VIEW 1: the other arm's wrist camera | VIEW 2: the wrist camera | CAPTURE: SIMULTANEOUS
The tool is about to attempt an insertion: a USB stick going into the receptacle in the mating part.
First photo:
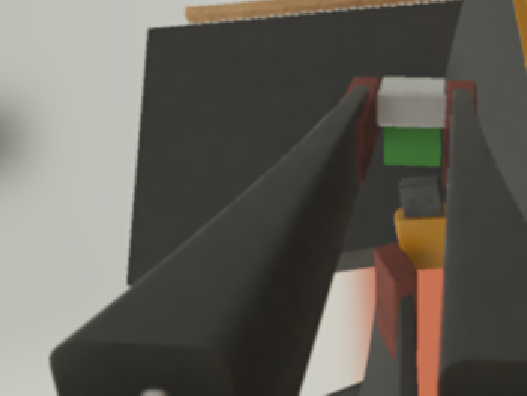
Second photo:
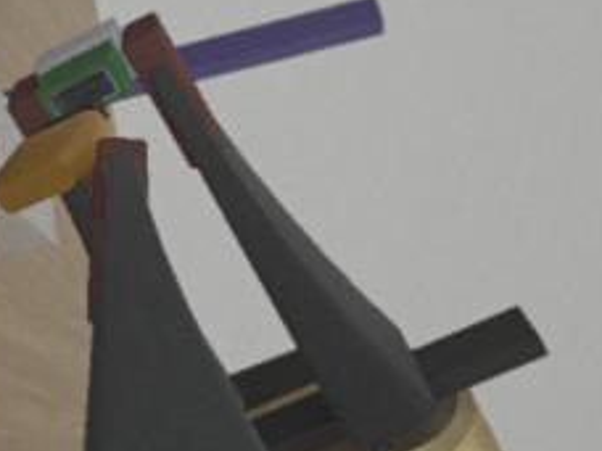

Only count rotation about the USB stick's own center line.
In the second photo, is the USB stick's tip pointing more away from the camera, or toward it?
away
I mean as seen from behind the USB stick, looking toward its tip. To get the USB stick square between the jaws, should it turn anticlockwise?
no
